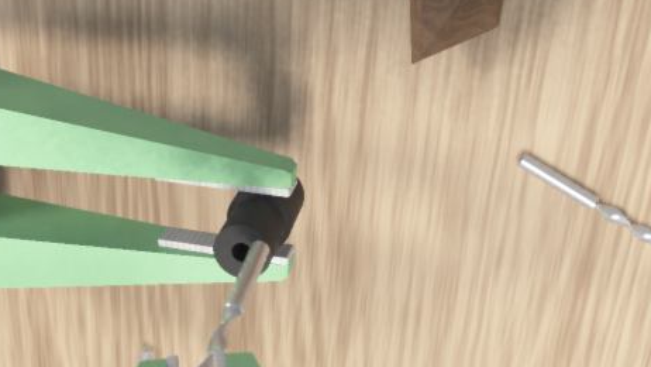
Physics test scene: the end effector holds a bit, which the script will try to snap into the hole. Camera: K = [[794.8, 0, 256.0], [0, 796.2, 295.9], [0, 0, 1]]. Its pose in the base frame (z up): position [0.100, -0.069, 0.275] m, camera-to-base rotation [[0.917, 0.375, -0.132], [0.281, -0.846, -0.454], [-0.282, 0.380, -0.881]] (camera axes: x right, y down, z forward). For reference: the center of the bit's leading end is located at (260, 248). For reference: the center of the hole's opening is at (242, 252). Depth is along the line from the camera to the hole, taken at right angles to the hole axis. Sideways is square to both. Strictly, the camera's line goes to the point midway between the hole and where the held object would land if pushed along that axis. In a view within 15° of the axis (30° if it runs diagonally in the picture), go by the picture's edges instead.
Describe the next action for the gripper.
Tilt the bit's back end 2.3° left and 2.1° closer to the camera, pivoting on its leading end. Move the bit 3.6 mm left and 5.3 mm farther from the camera. Then guide it straight in.

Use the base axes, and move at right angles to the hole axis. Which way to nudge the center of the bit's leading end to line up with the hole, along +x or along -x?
-x

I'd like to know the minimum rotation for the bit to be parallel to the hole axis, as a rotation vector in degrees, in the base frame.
[-2, -2, 0]

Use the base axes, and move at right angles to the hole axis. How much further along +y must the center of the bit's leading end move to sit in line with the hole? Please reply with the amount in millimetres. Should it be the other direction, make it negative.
-4.6

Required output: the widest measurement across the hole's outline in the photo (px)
22

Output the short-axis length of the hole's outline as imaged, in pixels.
19

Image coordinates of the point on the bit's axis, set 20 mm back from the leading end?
(241, 291)

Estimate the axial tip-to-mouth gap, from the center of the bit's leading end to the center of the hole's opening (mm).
2.5

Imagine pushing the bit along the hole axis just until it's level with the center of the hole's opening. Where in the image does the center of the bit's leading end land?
(262, 243)
